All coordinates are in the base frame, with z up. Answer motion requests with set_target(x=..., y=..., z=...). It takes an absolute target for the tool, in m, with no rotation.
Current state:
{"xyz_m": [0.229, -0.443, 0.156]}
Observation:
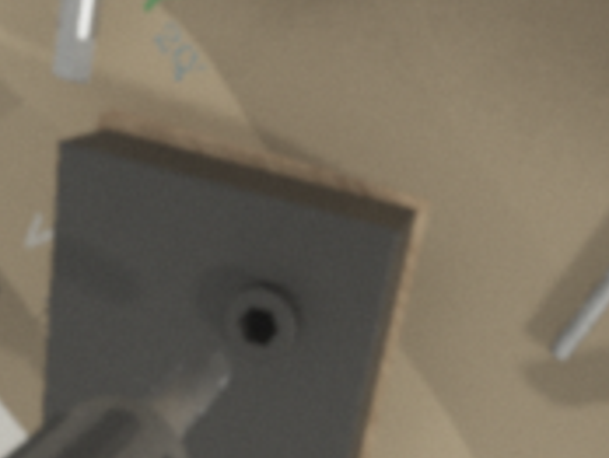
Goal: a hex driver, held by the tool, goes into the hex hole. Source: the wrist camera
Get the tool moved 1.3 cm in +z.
set_target(x=0.229, y=-0.443, z=0.169)
